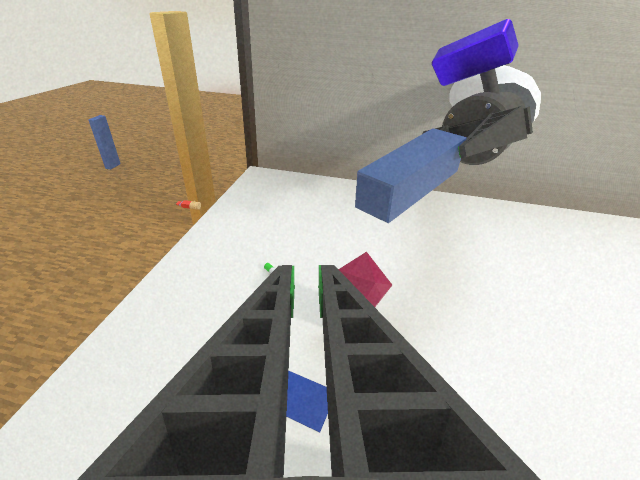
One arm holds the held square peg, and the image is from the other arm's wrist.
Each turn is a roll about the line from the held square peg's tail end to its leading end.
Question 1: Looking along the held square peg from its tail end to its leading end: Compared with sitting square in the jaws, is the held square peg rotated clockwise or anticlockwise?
Anticlockwise

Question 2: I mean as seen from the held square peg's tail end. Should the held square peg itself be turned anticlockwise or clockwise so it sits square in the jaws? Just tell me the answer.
Clockwise

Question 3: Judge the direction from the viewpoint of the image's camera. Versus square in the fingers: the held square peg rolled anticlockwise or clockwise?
Clockwise
